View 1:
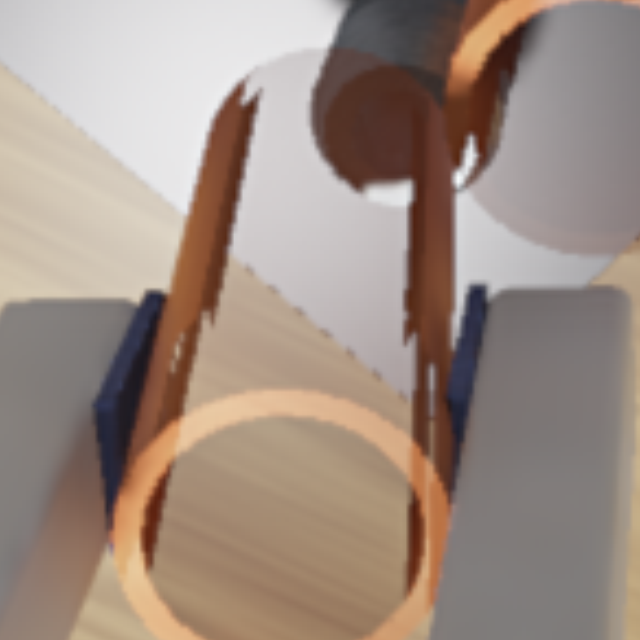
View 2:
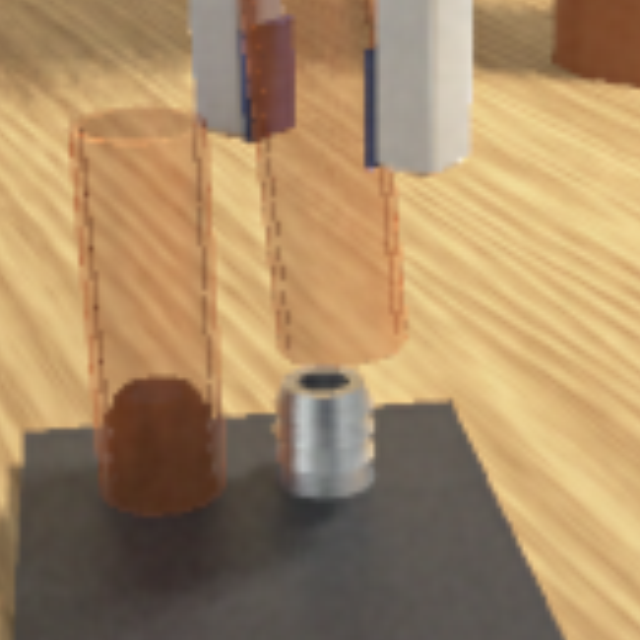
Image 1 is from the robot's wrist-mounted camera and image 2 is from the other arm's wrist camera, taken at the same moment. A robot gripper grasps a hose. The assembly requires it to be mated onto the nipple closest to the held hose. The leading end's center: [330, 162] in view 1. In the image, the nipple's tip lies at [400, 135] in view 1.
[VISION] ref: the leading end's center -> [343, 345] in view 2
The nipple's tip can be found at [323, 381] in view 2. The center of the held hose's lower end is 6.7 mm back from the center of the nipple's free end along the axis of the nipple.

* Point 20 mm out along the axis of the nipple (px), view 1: [367, 250]
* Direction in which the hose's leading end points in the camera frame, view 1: [-0.11, -0.35, 0.93]
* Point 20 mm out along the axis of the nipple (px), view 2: [320, 245]
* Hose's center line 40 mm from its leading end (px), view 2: [314, 50]
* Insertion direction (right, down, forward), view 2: [0.00, 0.89, 0.45]
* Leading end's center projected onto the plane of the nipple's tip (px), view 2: [344, 390]
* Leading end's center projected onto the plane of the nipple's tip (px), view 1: [342, 127]
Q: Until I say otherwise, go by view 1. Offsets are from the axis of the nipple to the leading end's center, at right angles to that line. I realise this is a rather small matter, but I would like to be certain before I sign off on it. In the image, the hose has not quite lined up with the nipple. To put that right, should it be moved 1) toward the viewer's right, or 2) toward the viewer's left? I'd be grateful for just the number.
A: 1
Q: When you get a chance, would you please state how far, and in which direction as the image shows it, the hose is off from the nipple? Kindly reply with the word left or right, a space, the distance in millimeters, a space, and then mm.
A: left 4 mm
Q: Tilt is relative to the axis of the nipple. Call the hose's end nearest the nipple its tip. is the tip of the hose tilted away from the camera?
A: yes
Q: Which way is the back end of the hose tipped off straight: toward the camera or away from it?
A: The back end is tipped toward the camera.
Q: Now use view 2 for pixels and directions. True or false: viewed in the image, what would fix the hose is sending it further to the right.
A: False
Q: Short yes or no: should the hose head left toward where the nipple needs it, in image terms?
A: Yes
